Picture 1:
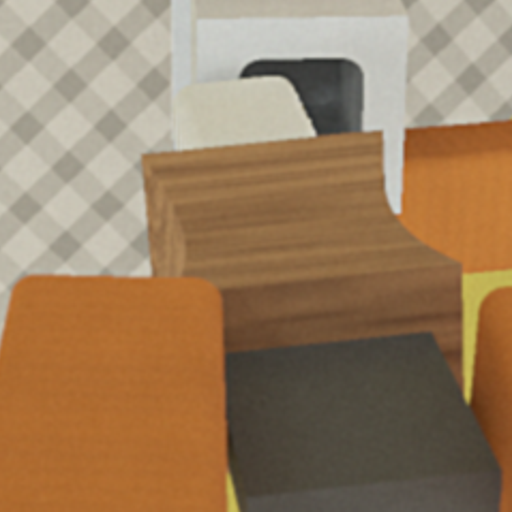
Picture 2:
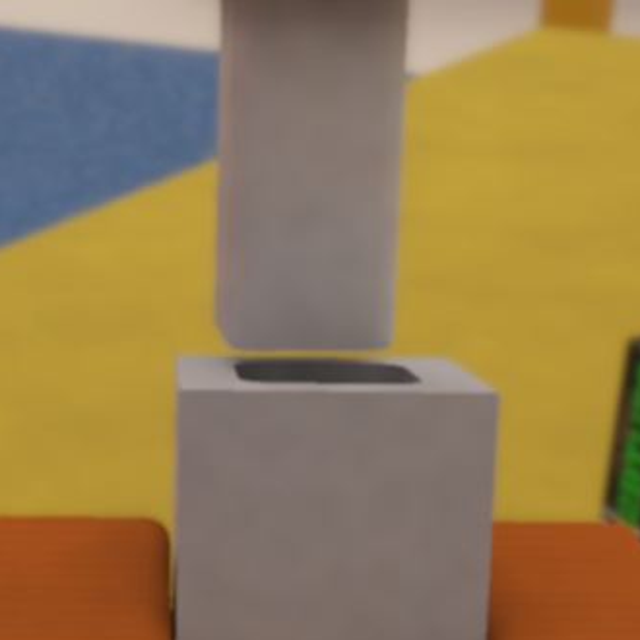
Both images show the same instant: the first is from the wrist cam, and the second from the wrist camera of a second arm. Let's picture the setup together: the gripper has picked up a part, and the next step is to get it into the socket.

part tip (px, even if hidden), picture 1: (235, 136)
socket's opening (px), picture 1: (300, 118)
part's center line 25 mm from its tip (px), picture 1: (283, 266)
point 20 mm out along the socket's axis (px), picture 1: (324, 215)
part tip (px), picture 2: (300, 337)
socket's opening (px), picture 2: (324, 372)
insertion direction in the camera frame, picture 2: [-0.01, 0.98, 0.22]
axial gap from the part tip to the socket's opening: 1.3 mm
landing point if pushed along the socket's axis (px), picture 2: (299, 362)
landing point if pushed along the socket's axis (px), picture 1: (234, 131)
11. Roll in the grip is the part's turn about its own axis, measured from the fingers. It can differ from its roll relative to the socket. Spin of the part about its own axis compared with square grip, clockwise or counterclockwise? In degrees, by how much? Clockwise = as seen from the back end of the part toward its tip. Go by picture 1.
5.7 degrees counterclockwise
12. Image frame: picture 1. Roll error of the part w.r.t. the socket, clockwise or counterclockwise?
counterclockwise
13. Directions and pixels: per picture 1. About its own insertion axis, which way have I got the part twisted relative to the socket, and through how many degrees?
Counterclockwise, through 3.8 degrees.
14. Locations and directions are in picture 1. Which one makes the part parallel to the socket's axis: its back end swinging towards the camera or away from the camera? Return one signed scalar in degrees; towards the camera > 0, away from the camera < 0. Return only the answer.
0.9
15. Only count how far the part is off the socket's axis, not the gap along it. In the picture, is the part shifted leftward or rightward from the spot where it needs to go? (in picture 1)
It's shifted leftward.
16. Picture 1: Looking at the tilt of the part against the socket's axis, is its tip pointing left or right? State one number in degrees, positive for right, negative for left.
-4.1
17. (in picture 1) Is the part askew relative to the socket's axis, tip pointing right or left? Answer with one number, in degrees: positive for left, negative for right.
4.1
